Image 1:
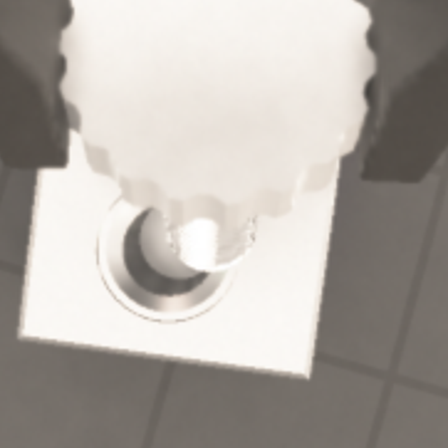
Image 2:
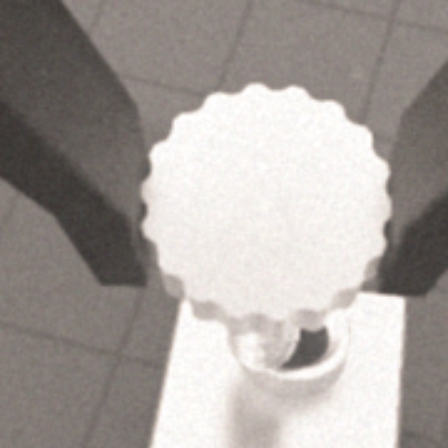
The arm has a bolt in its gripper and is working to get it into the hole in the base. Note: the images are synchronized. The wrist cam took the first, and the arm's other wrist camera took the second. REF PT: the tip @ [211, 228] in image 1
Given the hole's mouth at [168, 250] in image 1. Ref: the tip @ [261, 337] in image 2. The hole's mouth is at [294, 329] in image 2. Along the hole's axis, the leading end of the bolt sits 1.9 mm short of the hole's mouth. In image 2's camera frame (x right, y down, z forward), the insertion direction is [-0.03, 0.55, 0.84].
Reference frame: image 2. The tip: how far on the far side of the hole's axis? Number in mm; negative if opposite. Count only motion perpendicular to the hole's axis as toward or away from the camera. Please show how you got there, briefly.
Tip at [261, 337], hole at [294, 329]
Gap along the axis ≈ 1.9 mm
Pushed straight in, it lands at [261, 343]
Its miss has a component of 17.2 px towards the camera
Scale that way ≈ 4.9 px/mm
Offset = 17.2 / 4.9 = 3.5 mm
So: -3.5

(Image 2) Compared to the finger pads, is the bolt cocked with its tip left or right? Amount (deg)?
0°

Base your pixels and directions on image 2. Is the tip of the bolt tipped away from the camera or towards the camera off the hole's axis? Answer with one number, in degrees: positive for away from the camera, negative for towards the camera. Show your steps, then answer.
Tip at [261, 337]
50 mm back along its center line: [266, 219]
If it were straight, that would be at [278, 107]
The difference has a component of 96.2 px towards the camera
At about 5.97 px/mm, that's 96.2 / 5.97 = 16.1 mm
Its back end leans asin(16.1 / 50) = 19° that way, so its tip points away from the camera
So: 19
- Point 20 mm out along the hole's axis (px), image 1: [158, 259]
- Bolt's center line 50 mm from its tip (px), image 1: [216, 76]
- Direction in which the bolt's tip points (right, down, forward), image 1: [0.00, 0.25, 0.97]
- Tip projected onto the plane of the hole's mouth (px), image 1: [211, 227]
